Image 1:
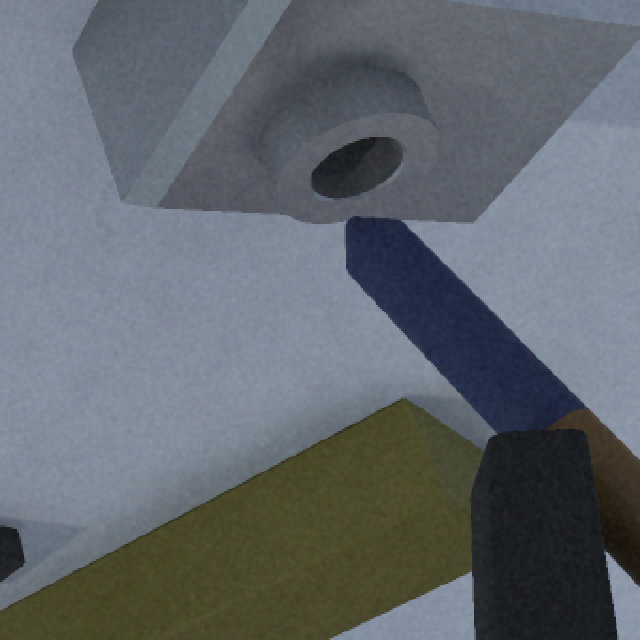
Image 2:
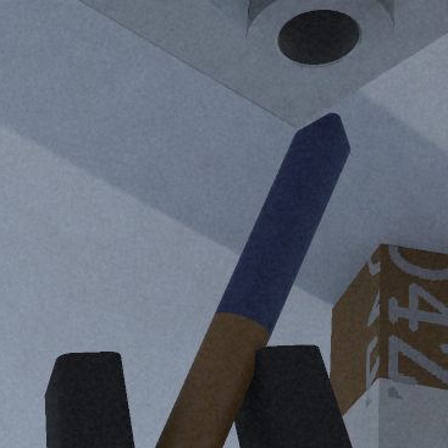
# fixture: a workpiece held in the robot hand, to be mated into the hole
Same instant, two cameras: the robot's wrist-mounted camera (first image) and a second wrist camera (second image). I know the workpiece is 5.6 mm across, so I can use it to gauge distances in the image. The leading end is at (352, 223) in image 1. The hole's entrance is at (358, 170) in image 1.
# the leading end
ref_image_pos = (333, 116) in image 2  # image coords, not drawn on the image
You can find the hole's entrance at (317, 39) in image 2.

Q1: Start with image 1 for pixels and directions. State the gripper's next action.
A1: Tilt the workpiece's back end 17° to the left and 8° away from the viewer, pivoting on its leading end. Shift the workpiece 2.0 mm to the right and 4.1 mm away from the viewer. Then guide it straight in.
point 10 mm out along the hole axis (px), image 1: (400, 273)
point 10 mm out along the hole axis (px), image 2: (314, 115)
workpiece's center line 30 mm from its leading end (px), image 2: (221, 373)
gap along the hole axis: 6.7 mm
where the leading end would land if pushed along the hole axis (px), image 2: (335, 67)
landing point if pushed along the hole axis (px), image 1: (324, 154)
